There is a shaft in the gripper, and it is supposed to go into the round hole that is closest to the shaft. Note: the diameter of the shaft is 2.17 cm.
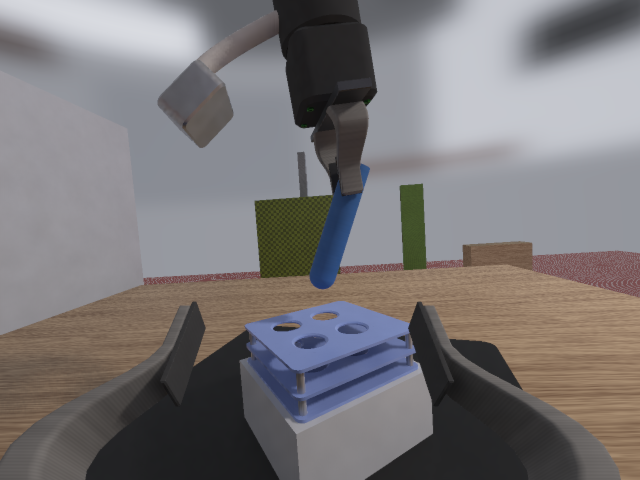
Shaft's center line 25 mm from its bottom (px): (327, 259)
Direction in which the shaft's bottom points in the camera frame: [-0.29, 0.95, 0.06]
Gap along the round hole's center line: 26 mm
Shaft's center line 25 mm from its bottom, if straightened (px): (316, 258)
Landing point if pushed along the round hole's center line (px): (320, 319)
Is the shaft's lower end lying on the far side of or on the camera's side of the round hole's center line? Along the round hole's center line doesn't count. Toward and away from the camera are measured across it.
Camera's side
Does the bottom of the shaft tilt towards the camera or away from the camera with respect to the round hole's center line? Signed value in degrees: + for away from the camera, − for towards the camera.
-0.8
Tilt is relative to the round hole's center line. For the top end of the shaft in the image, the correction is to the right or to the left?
left
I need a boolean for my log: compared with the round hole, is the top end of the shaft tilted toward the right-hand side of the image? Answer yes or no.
yes
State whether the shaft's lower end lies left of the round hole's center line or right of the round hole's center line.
Left
